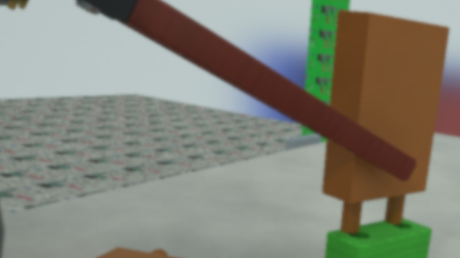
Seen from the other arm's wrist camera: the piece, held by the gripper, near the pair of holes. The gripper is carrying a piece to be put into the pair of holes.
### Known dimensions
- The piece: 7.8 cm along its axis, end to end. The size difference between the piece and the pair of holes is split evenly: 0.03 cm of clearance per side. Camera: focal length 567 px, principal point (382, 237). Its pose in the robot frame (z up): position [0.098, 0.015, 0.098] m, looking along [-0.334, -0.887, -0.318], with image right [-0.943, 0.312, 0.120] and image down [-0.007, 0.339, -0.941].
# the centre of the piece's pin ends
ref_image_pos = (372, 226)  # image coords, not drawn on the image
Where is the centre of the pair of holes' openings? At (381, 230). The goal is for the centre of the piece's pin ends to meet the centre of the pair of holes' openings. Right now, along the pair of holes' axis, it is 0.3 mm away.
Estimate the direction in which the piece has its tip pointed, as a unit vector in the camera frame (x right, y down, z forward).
[-0.12, 0.94, 0.32]
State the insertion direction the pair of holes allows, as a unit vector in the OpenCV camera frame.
[-0.12, 0.94, 0.32]
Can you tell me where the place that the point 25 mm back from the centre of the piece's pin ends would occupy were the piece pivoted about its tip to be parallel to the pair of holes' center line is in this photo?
(379, 165)
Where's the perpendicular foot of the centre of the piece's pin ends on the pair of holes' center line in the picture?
(382, 229)
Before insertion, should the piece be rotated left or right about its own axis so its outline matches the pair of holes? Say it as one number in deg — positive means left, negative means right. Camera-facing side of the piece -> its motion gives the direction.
0
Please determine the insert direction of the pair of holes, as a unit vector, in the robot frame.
[0.00, 0.00, -1.00]
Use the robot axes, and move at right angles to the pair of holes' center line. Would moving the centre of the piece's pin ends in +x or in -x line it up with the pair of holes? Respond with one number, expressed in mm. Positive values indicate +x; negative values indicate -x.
-3.0
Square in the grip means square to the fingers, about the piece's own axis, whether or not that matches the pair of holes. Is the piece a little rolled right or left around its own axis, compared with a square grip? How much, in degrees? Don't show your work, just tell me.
Right, 20°
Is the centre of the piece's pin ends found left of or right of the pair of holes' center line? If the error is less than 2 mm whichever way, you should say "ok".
Left
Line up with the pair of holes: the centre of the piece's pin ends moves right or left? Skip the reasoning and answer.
Right
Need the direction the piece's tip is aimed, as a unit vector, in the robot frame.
[0.00, 0.00, -1.00]
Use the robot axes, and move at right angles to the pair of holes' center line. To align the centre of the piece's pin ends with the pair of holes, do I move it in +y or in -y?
+y
